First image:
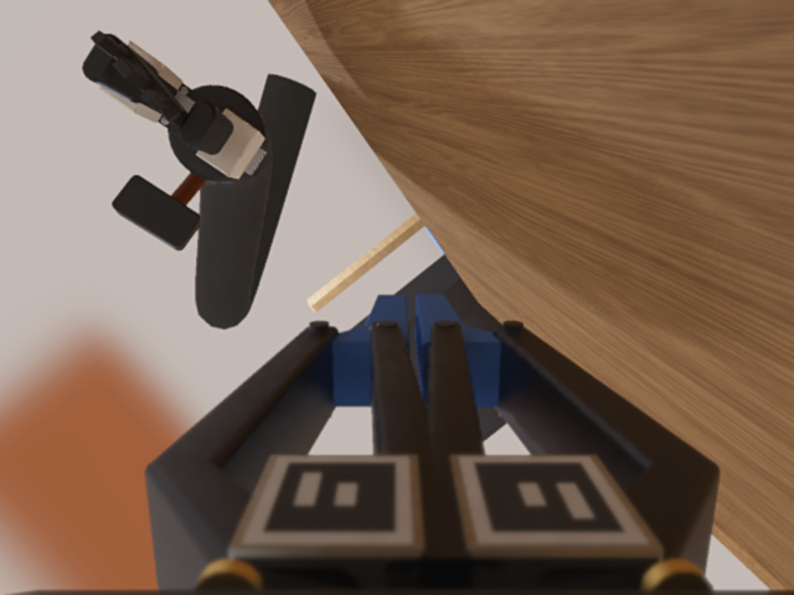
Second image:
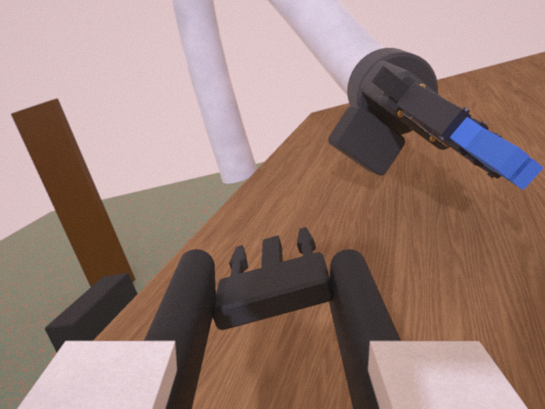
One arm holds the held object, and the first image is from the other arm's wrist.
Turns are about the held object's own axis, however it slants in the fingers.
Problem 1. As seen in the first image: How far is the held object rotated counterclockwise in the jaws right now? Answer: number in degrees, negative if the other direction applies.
-16.9
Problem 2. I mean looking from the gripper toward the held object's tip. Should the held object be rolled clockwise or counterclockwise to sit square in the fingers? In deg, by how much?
16.9 degrees clockwise
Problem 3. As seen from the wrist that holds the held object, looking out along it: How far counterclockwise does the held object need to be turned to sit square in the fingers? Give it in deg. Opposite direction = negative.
-16.9
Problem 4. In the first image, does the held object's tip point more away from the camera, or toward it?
Toward
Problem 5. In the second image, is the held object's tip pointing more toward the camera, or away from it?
Away
